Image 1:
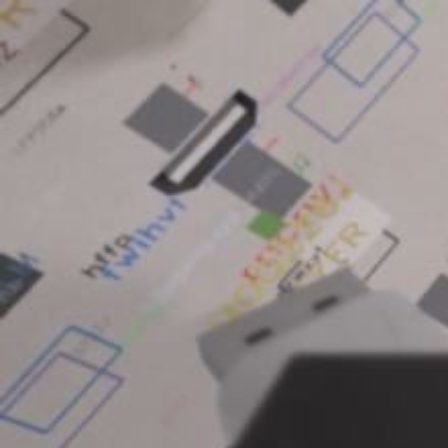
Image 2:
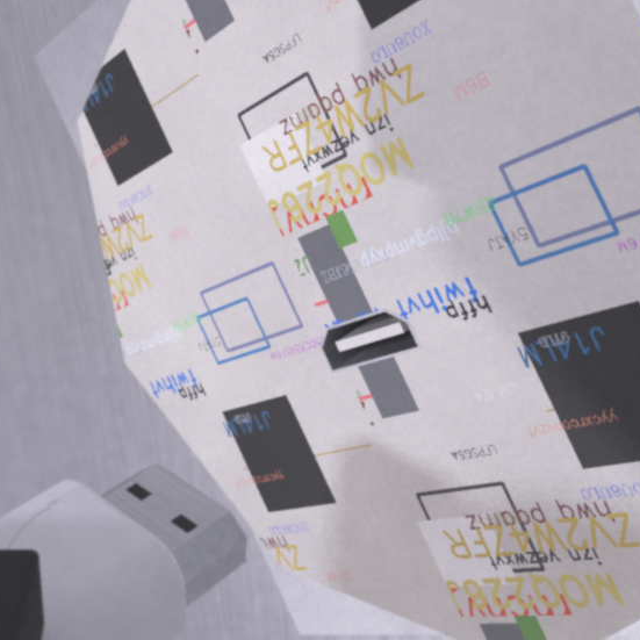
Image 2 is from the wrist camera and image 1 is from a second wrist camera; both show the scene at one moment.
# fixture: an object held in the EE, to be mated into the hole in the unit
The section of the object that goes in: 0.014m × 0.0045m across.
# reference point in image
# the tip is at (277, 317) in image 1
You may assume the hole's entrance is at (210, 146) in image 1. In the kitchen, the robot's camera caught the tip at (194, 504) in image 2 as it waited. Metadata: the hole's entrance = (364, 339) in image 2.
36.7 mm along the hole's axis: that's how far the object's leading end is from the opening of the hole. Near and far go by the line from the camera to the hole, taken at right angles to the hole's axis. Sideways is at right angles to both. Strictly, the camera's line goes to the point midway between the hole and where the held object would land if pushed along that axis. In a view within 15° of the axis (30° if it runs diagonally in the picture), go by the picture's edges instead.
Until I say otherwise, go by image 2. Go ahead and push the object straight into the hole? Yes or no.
No. Tilt the object's tail end 2.0 deg towards the camera, pivoting on its tip. Turn it 35.3 deg counterclockwise, as seen from its tail end. Move the object 4 mm up in the image and 4 mm away from the camera. Then push it straight in.
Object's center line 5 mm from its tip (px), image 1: (300, 343)
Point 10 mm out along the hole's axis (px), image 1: (239, 179)
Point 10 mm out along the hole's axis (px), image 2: (315, 372)
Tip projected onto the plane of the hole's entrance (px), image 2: (405, 355)
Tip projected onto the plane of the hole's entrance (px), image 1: (158, 164)
